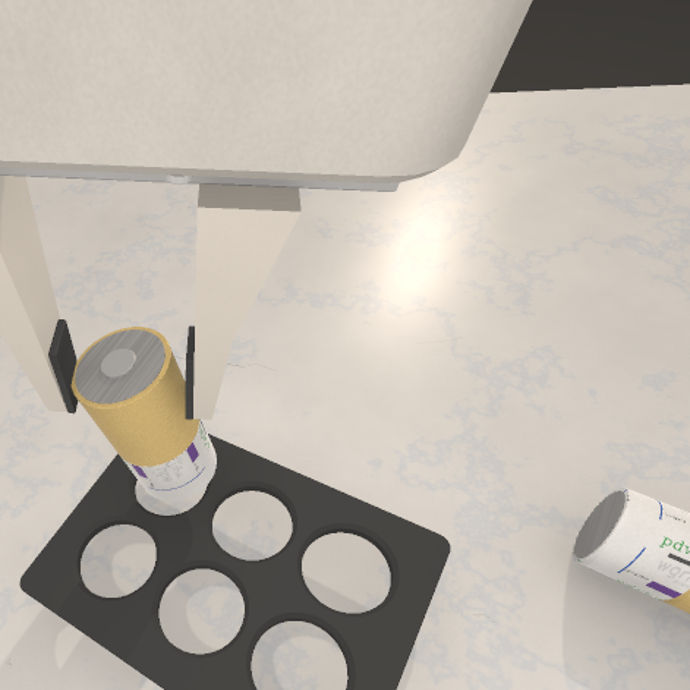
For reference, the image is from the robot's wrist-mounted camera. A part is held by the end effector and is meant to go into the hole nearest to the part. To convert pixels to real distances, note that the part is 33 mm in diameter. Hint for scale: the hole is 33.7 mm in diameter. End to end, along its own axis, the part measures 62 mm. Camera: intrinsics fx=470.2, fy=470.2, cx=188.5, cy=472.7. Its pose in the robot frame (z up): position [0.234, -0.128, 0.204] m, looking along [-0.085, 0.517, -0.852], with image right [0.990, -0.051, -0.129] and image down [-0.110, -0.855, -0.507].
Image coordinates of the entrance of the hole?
[169, 479]
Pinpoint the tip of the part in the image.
[178, 466]
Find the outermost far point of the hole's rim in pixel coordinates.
[160, 449]
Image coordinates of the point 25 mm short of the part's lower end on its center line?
[158, 431]
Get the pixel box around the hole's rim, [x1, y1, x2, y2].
[132, 447, 207, 513]
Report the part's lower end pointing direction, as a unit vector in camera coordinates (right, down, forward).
[0.28, 0.50, 0.82]
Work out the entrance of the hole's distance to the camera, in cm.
20.9 cm
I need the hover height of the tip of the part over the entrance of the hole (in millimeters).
14
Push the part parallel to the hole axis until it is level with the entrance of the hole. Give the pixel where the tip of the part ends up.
[182, 483]
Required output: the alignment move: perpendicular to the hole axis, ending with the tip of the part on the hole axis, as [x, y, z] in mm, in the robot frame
[-5.9, 2.8, 0.0]
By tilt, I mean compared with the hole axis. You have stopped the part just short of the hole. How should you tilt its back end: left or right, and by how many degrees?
Right, 8.2°
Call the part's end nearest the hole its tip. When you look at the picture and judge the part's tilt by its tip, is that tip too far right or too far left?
The tip is too far right.
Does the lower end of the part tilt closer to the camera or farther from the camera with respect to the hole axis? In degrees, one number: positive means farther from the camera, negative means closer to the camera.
-2.9
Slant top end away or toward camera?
toward
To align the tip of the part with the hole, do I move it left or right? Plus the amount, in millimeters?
5 mm left
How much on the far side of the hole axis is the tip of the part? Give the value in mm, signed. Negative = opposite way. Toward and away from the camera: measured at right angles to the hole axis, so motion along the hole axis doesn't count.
-4
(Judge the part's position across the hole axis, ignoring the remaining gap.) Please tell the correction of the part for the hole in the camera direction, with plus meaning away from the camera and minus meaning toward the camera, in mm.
+4 mm
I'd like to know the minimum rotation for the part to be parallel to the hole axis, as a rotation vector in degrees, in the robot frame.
[1, 9, 0]
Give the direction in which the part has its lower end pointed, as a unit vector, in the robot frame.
[0.15, -0.02, -0.99]
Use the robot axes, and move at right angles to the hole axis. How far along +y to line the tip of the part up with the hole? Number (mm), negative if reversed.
3
